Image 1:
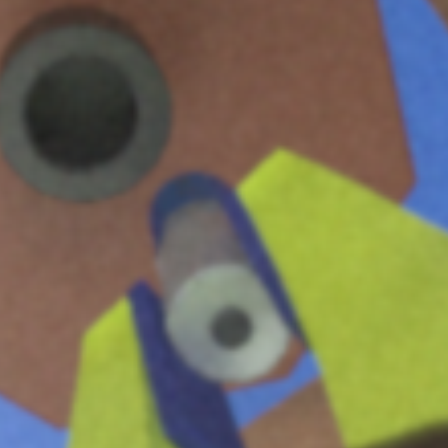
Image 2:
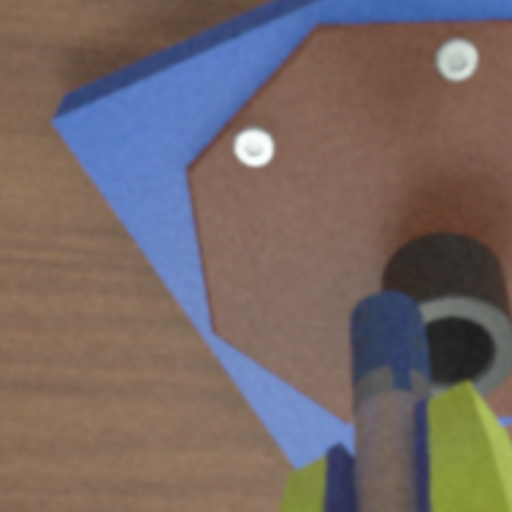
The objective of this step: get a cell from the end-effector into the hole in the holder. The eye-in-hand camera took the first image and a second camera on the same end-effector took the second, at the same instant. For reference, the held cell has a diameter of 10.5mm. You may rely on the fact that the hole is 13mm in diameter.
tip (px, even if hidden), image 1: (195, 216)
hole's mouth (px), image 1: (82, 115)
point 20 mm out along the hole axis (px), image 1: (88, 151)
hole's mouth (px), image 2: (450, 353)
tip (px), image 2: (386, 319)
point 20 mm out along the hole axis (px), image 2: (460, 437)
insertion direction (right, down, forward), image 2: [-0.07, -0.64, 0.76]
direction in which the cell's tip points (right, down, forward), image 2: [-0.09, -0.67, 0.74]
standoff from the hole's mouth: 8.3 mm
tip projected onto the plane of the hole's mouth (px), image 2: (385, 287)
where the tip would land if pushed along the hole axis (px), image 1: (188, 199)
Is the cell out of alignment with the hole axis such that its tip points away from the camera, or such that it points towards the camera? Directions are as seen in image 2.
towards
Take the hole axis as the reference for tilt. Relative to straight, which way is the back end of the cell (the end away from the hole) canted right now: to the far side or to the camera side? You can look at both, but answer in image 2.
Far side
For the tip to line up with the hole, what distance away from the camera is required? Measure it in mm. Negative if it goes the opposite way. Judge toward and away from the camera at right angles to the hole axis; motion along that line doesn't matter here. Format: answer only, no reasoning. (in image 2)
+13.1
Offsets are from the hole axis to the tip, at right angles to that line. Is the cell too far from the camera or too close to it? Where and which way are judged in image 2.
Too close to the camera, by 13.1 mm.
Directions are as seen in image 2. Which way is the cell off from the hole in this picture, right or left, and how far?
Left, 9.0 mm
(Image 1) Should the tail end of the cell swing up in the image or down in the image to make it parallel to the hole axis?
down
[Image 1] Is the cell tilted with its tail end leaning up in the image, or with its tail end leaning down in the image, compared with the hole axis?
up
